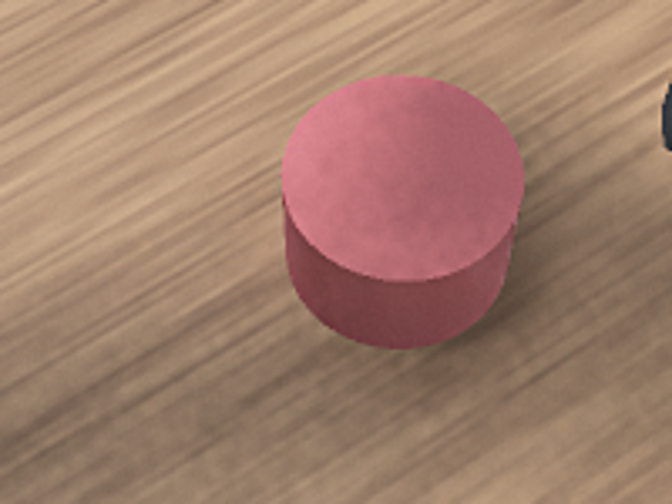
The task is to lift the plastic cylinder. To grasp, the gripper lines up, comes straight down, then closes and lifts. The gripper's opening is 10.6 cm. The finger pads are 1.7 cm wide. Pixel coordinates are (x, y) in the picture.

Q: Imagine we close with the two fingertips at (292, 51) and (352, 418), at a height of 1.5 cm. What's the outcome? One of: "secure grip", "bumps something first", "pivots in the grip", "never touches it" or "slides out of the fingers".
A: secure grip
